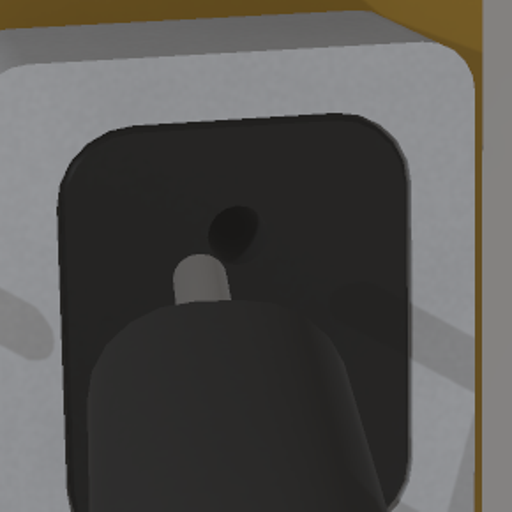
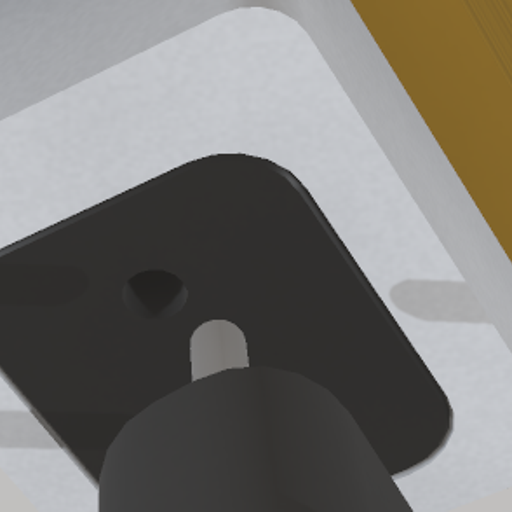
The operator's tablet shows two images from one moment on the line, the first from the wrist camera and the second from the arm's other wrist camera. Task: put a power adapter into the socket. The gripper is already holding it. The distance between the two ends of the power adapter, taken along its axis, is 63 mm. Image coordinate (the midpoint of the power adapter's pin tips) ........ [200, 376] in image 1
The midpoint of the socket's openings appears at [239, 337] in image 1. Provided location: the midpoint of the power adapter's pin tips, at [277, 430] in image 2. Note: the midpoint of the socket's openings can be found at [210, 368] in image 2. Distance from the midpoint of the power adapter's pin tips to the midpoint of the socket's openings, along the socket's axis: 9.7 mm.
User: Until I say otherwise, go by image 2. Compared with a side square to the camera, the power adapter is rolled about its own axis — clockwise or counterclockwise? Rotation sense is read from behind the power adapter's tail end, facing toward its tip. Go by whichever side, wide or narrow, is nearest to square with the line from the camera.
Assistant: Counterclockwise
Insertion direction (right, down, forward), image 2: [0.00, -0.53, 0.85]

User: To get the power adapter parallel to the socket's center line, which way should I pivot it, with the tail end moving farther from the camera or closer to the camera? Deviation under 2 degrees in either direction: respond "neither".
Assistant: Farther
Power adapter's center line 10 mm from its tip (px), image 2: [287, 504]
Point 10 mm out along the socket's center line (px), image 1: [266, 377]
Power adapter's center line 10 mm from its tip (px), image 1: [209, 444]

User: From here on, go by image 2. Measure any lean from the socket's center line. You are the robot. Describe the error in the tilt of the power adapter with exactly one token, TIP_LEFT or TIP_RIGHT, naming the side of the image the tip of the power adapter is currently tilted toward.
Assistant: TIP_LEFT

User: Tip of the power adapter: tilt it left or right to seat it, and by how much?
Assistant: Right by 2.1°
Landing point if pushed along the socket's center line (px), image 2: [271, 346]
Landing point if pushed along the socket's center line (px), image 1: [177, 338]

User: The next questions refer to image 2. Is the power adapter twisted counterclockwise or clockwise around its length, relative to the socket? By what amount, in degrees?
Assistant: 0.5 degrees counterclockwise

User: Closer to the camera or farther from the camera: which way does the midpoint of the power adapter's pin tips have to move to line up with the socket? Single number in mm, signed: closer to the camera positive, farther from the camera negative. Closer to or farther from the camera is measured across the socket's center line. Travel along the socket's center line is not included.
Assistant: -2.1

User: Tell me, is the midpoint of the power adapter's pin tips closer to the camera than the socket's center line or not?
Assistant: Yes
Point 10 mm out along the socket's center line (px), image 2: [213, 455]

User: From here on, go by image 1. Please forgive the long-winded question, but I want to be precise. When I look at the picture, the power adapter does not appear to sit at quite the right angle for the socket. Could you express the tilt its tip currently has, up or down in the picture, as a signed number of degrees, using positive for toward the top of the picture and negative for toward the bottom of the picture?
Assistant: +10.8°

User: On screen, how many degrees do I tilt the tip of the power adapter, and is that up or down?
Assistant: 10.8°, down
